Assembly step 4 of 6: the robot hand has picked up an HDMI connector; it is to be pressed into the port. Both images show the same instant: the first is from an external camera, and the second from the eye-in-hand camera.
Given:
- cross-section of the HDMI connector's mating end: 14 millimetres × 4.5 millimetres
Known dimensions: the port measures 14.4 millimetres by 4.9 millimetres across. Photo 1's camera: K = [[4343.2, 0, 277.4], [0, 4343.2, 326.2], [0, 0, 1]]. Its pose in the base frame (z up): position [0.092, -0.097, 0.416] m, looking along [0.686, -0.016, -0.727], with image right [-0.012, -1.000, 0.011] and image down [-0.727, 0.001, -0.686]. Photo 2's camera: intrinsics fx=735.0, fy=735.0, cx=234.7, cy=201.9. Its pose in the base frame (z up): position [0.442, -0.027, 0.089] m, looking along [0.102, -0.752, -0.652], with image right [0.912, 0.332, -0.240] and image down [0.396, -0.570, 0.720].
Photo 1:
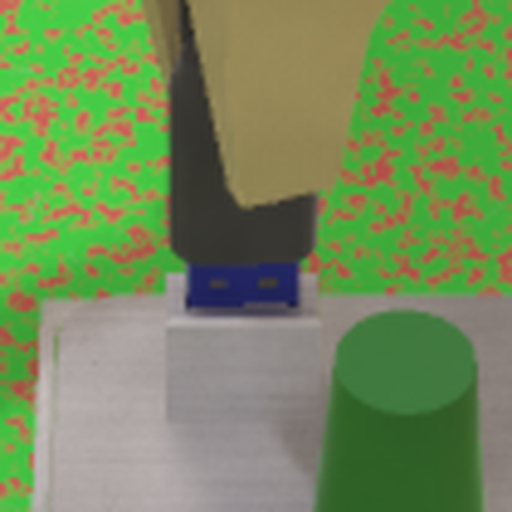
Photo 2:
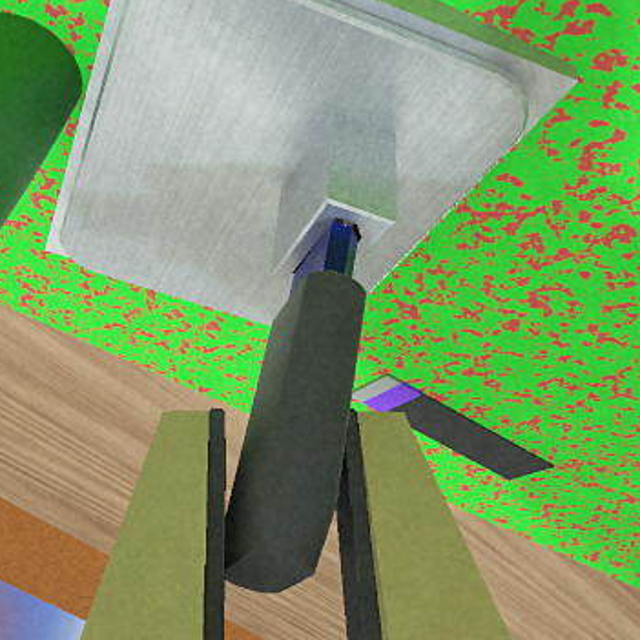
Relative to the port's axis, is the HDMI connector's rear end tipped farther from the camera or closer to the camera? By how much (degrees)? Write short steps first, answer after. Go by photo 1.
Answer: If it were straight, the HDMI connector would be seen about 50° from end-on
It's seen about 44° from end-on
Its rear end leans 50 - 44 = 6° closer to the camera, so its tip points farther from the camera
Final answer: Closer, 6°
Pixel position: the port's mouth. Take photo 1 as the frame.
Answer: [242, 295]
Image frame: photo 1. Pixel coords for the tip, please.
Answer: [242, 294]
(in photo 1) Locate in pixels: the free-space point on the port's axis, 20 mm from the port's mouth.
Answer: [243, 169]
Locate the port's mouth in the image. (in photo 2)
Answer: [329, 252]
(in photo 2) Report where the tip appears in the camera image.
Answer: [327, 253]
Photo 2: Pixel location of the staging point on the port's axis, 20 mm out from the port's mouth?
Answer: [319, 387]
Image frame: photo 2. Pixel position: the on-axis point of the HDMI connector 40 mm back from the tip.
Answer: [268, 560]
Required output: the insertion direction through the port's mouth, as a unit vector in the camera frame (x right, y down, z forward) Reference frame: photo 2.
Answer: [0.14, -0.76, 0.64]
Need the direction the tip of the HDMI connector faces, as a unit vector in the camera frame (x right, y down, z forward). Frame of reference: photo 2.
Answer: [0.23, -0.73, 0.65]
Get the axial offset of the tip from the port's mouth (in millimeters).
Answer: 0.4 mm
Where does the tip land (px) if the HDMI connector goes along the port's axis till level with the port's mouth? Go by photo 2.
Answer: [327, 251]
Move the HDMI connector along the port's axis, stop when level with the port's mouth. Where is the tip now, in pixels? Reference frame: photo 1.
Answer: [242, 296]
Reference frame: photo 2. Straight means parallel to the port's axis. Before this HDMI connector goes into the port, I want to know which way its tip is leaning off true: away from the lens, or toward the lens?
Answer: Away from the lens
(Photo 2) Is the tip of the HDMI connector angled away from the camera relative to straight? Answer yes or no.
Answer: yes
